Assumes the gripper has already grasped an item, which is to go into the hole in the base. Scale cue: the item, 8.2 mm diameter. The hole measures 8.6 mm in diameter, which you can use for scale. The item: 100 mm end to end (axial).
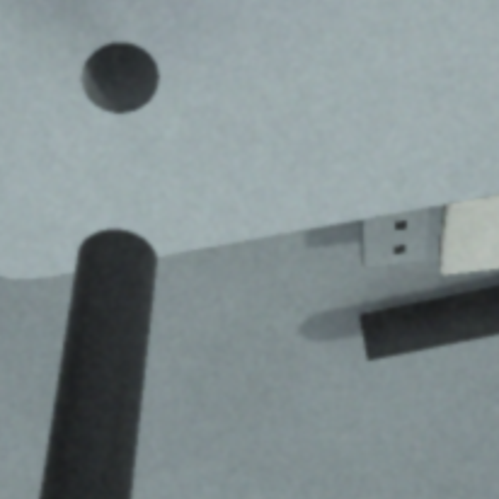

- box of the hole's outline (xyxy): [81, 42, 159, 113]

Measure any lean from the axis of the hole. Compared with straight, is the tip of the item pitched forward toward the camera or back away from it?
The tip is pitched forward toward the camera.
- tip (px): [117, 259]
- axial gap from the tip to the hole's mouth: 25 mm

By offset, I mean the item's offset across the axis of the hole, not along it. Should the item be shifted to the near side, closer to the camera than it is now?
Yes
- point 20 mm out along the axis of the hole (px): [119, 182]
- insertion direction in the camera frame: [0.03, -0.75, 0.66]
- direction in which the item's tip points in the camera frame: [0.11, -0.82, 0.56]
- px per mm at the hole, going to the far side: 8.3
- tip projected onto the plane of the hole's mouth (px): [118, 125]
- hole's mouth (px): [120, 78]
